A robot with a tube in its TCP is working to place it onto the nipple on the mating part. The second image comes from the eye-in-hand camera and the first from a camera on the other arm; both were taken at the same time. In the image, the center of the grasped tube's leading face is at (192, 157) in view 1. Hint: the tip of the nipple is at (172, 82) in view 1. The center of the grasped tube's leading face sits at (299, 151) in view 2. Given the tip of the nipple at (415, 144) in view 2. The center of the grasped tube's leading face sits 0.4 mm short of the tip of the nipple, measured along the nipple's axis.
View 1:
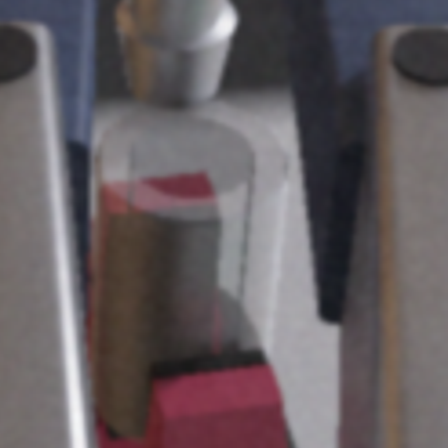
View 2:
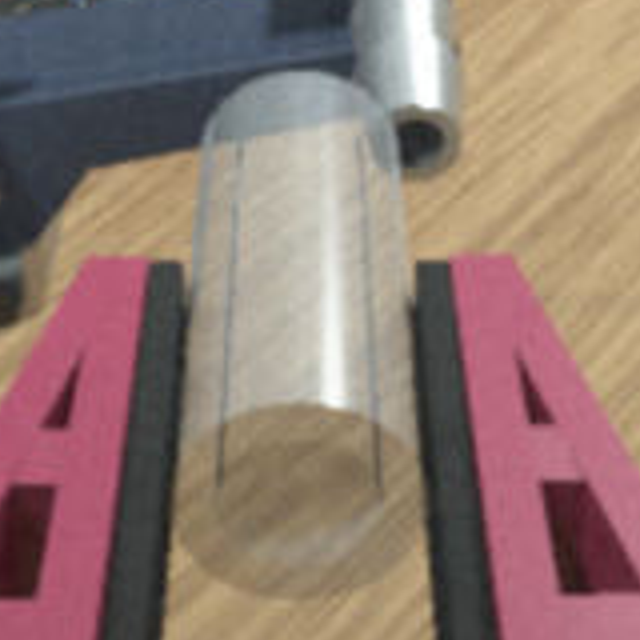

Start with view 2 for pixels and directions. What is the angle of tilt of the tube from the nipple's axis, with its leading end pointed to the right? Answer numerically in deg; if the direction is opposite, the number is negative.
0

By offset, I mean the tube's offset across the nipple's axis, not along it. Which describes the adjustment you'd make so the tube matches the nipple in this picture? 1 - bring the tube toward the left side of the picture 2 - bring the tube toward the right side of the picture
2

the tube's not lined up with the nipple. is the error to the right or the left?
to the left
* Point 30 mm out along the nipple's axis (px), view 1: (159, 332)
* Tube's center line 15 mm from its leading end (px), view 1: (184, 290)
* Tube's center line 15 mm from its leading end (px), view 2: (299, 320)
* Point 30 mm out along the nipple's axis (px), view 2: (459, 543)
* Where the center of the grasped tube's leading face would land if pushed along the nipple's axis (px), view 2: (299, 147)
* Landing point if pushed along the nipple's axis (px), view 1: (192, 153)

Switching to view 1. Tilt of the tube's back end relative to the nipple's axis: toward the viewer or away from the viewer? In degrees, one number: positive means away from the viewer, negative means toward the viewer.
0
